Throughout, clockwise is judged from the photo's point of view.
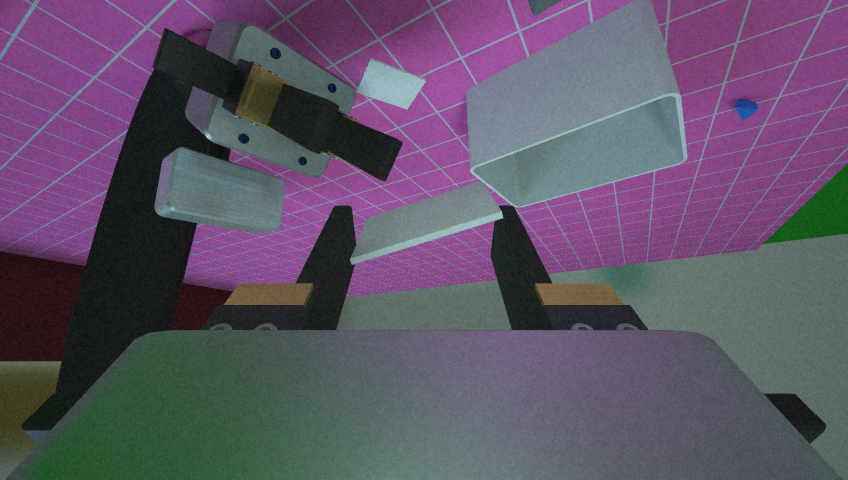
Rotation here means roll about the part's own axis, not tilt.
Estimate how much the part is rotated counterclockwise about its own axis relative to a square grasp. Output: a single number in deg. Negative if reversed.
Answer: 19
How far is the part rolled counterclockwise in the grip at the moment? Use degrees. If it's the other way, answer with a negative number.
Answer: 19
